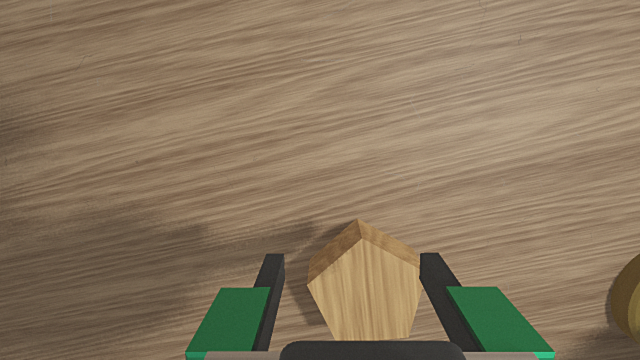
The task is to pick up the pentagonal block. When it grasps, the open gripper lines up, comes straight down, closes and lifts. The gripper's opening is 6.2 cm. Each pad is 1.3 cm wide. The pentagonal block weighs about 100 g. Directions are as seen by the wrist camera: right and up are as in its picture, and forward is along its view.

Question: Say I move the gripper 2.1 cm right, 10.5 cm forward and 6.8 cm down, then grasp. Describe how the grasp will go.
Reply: It's held firmly, and lifts cleanly.

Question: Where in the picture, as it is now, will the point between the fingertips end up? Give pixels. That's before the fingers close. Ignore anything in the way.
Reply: [367, 324]
